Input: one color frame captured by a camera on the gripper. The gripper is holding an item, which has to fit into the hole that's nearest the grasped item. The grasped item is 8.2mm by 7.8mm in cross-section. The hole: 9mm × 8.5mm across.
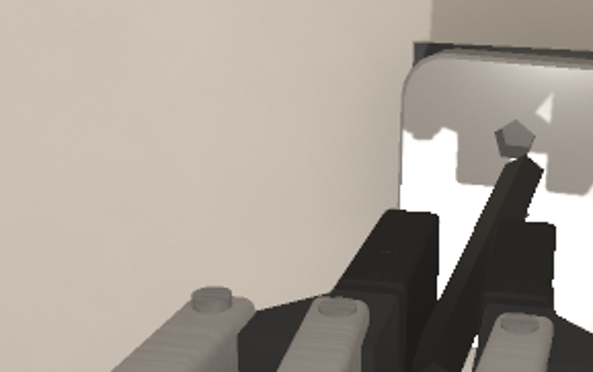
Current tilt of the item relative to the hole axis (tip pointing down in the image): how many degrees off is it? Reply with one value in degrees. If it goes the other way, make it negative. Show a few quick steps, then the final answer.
Tip at [524, 172]
50 mm back along its center line: [454, 330]
If it were straight, that would be at [506, 240]
The difference has a component of 98.0 px down in the image
At about 6.27 px/mm, that's 98.0 / 6.27 = 15.6 mm
Its back end leans asin(15.6 / 50) = 18° that way, so its tip points up in the image
Final answer: -18
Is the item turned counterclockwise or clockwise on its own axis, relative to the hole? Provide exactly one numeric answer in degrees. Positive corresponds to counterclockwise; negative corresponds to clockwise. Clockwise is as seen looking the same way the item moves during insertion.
0
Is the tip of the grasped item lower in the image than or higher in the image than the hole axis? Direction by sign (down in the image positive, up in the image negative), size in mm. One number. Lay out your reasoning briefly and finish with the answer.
Tip at [524, 172], hole at [514, 140]
Gap along the axis ≈ 14.6 mm
Pushed straight in, it lands at [528, 159]
Its miss has a component of 18.7 px down in the image
Scale that way ≈ 4.56 px/mm
Offset = 18.7 / 4.56 = 4.1 mm
Final answer: 4.1
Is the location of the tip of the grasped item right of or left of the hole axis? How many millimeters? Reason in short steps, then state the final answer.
Tip at [524, 172], hole at [514, 140]
Gap along the axis ≈ 14.6 mm
Pushed straight in, it lands at [528, 159]
Its miss has a component of 13.7 px right
Scale that way ≈ 4.59 px/mm
Offset = 13.7 / 4.59 = 3.0 mm
Final answer: 3.0 mm right
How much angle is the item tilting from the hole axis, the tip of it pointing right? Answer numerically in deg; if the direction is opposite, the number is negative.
10
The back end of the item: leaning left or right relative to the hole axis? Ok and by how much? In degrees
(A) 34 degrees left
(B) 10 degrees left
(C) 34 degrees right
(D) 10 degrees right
B
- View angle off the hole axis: 10 degrees
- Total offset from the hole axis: 5.1 mm
